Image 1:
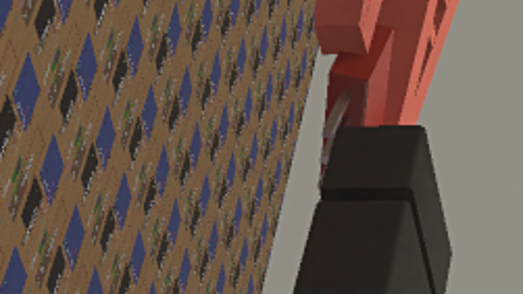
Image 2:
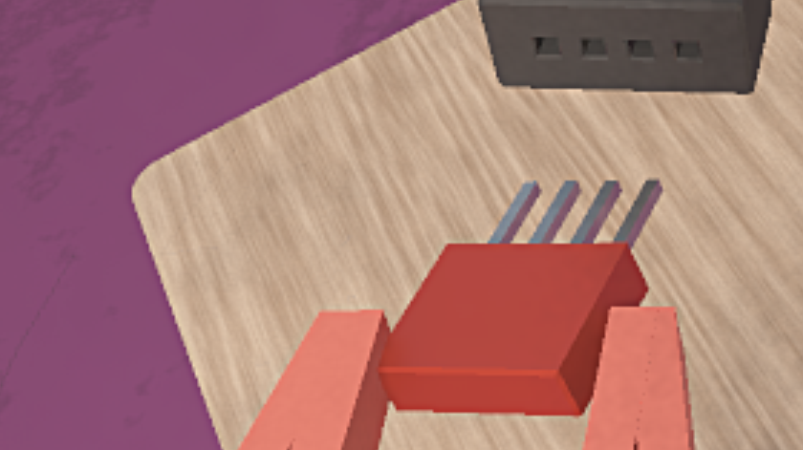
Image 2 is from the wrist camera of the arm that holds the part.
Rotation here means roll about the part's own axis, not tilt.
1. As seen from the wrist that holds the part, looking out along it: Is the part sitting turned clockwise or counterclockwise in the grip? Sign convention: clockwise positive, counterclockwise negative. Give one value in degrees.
-12.9

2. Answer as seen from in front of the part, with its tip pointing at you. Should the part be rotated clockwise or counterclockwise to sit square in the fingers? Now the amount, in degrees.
counterclockwise, 12.9 deg

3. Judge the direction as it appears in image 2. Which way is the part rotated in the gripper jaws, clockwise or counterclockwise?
counterclockwise
